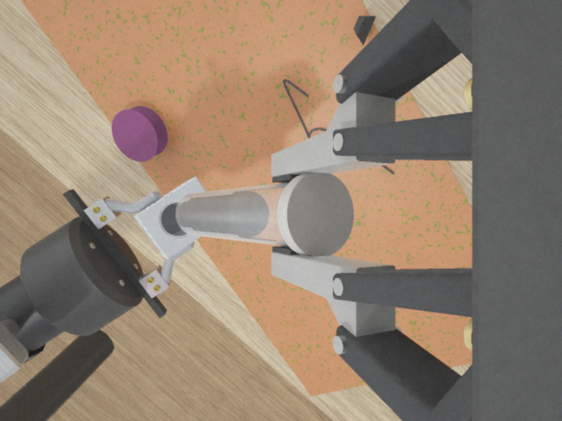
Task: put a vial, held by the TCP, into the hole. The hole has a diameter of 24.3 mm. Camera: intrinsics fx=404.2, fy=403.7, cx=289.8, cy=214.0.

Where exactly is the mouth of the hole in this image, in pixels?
[179, 219]

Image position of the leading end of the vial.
[195, 214]

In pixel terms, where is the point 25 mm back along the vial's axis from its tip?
[214, 214]

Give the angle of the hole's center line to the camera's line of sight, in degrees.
7°

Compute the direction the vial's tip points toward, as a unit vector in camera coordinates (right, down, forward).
[-0.57, 0.00, 0.82]

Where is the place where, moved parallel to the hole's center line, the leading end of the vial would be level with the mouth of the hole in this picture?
[179, 214]

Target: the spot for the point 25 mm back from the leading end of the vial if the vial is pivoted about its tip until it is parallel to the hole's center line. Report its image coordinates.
[204, 213]

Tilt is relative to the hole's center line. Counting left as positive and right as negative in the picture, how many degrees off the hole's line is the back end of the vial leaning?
-12°

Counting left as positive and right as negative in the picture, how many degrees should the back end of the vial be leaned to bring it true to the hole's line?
12°

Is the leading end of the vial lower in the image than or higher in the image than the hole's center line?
Higher

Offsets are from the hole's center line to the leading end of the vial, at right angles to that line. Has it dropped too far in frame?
No

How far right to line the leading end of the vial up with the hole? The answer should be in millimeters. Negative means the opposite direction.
0

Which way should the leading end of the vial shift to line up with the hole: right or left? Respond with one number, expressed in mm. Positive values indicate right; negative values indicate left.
0

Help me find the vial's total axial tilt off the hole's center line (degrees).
12°
